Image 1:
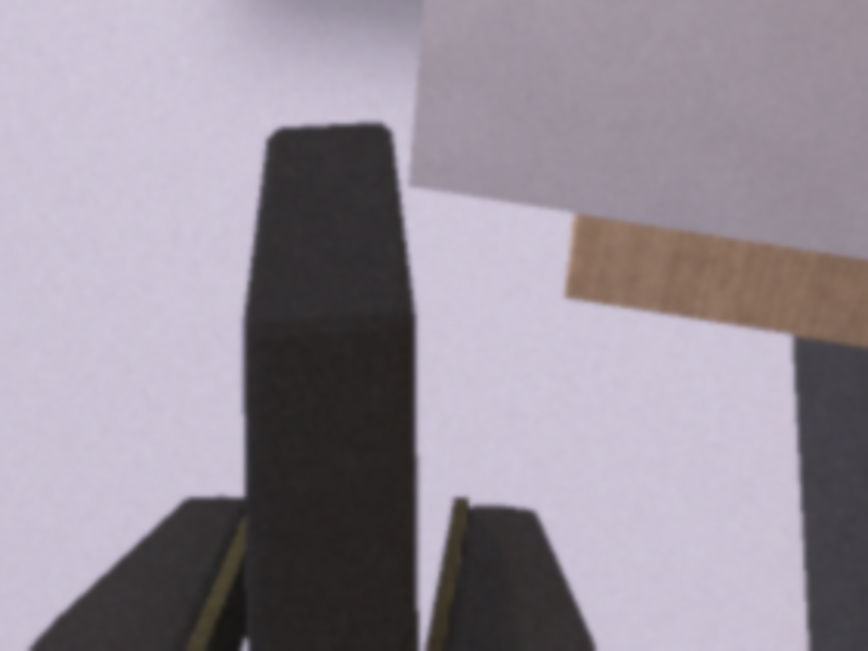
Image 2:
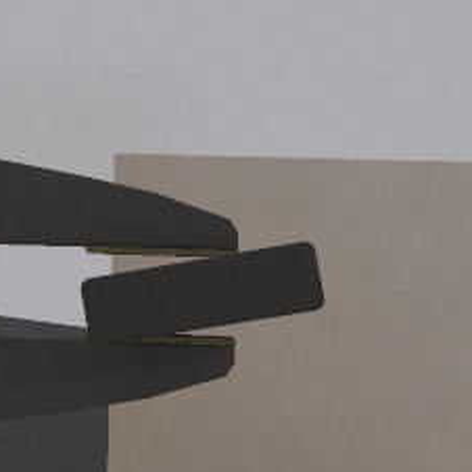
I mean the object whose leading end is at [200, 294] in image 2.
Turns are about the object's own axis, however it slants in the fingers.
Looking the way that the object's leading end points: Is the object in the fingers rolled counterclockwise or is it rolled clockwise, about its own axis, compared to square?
clockwise

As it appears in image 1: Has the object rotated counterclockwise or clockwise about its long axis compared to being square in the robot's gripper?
counterclockwise
